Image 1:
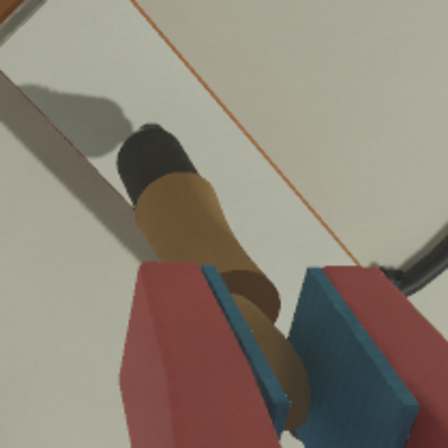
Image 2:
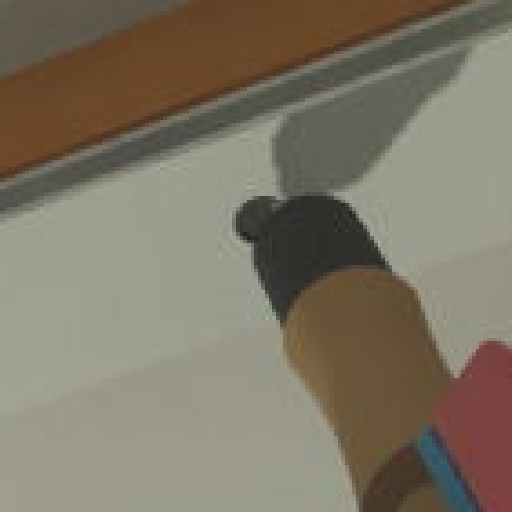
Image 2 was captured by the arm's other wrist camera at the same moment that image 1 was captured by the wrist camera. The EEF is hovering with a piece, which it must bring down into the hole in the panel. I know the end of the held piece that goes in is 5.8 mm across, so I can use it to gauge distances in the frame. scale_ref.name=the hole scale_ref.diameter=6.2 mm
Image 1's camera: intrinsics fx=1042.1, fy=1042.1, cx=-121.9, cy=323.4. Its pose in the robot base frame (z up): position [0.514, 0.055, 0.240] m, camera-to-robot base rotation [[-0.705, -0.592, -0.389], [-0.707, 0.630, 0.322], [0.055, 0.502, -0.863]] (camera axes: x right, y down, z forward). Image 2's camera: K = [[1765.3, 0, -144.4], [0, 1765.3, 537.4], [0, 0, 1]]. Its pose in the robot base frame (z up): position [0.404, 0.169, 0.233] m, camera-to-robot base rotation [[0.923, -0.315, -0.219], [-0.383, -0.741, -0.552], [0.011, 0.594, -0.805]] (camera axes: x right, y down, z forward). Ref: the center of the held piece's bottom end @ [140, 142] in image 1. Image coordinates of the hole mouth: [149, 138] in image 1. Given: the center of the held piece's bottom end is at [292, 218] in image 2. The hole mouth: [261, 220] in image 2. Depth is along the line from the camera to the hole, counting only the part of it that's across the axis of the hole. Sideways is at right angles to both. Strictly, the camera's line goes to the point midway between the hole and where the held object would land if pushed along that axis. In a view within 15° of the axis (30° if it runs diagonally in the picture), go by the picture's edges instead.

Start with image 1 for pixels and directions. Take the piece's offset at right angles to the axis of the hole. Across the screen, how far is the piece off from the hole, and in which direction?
3 mm to the left
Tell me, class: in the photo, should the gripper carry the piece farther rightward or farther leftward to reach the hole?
It should carry it farther rightward.
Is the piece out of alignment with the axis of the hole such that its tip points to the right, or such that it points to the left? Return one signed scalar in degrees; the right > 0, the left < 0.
3
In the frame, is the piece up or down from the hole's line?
It's up from the line in the frame.
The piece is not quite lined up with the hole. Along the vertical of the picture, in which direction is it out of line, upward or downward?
Upward
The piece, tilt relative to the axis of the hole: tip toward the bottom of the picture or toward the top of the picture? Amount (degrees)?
up, 2°
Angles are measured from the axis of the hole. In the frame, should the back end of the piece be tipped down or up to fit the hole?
up
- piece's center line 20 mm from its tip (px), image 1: [162, 184]
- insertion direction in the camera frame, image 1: [-0.05, -0.50, 0.86]
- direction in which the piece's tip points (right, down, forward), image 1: [0.00, -0.54, 0.84]
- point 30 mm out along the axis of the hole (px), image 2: [315, 345]
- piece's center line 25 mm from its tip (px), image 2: [341, 309]
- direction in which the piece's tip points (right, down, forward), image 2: [0.00, -0.54, 0.84]
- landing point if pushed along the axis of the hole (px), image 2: [283, 198]
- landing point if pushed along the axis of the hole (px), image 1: [133, 133]
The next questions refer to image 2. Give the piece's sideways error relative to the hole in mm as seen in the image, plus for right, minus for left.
+3 mm
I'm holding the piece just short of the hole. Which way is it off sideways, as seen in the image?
Right.
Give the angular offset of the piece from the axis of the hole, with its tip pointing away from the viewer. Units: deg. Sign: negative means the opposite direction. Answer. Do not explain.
4
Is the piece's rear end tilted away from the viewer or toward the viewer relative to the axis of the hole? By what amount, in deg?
toward, 4°
